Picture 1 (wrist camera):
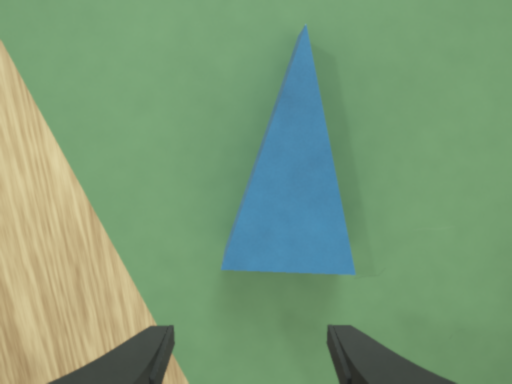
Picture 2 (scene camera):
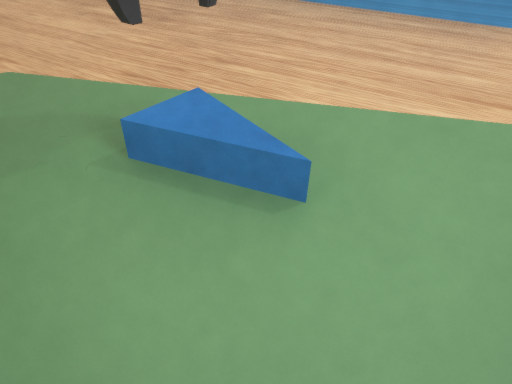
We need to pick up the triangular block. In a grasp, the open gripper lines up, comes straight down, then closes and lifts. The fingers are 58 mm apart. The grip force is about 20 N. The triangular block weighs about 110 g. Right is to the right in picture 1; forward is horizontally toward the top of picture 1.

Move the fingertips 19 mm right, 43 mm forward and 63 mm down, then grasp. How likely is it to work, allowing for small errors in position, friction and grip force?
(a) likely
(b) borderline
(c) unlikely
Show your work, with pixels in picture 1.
Open fingertips: [230, 189] and [342, 189]
Their height above the table: 20 mm
Way in: clear.
The fingers overlap it by 9 mm from their tips.
Width at the pads: 47 mm
Once gripped, the pads press on it about 15° from head-on.
Weight: about 110 g
Center of mass: [290, 190], 2 mm horizontally from the middle of where it's gripped
The pads can hold that.
Answer: a

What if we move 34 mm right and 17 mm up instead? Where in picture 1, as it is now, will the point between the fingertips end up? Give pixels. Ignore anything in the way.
[351, 363]
